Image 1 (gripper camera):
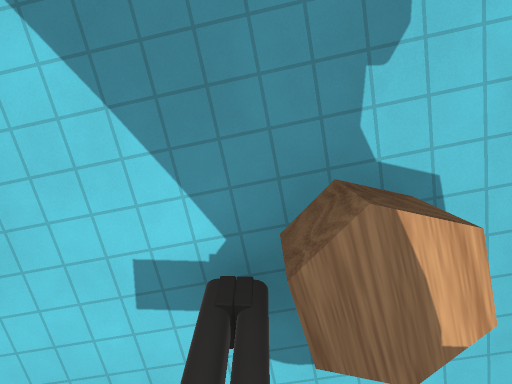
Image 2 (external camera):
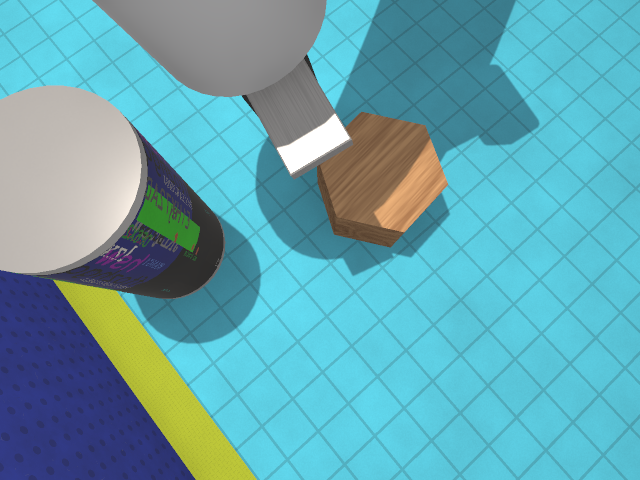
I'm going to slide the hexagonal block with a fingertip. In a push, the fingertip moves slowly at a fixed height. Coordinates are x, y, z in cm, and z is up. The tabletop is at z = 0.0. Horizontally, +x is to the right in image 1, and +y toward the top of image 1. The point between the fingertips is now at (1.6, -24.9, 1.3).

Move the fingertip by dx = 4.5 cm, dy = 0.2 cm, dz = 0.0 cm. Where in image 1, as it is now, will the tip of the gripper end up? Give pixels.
(336, 294)

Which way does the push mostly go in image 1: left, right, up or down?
right

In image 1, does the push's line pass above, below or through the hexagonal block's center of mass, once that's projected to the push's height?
Below it

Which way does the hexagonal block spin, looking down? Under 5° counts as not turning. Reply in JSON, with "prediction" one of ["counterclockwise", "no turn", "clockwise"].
{"prediction": "counterclockwise"}

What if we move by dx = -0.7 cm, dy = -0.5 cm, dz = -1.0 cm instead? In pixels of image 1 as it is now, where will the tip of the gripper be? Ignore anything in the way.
(224, 293)

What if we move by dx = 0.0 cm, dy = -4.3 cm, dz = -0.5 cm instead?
(239, 365)

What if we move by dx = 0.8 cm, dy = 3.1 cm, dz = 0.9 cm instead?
(255, 244)

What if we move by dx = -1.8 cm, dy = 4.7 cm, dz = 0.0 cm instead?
(192, 198)
